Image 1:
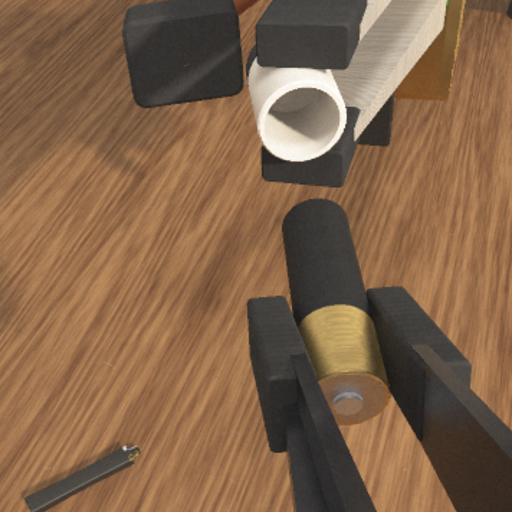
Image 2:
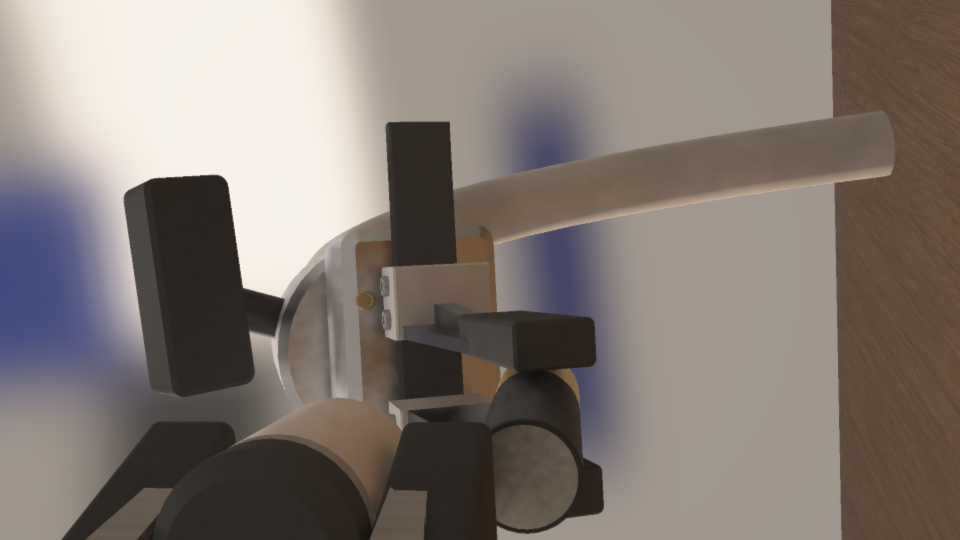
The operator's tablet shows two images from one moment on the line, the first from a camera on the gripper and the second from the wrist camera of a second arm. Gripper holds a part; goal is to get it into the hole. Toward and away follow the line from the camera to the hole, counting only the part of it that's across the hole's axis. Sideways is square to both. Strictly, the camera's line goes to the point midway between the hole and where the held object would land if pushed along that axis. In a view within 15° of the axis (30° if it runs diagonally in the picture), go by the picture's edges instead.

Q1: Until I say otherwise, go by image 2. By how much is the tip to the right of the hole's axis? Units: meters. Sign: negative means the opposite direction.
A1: 0.0187

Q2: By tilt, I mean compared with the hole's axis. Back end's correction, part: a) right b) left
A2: a

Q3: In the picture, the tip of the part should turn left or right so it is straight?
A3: left

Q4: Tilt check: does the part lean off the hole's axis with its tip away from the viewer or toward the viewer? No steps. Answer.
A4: Away

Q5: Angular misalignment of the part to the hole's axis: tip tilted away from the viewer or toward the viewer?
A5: Away

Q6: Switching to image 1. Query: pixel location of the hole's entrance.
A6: [302, 123]

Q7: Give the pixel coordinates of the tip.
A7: [314, 224]

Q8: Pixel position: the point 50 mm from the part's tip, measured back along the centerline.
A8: [347, 400]

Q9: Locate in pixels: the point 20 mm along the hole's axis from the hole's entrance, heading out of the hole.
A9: [318, 174]

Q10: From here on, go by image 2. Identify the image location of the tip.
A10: [524, 477]

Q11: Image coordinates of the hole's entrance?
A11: [340, 475]

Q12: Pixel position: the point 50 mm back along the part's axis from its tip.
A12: [538, 393]

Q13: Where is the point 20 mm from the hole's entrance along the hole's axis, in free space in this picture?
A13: [377, 440]

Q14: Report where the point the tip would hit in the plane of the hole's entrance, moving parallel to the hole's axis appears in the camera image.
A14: [521, 491]

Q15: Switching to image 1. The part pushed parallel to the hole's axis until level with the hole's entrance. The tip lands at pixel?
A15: [309, 207]
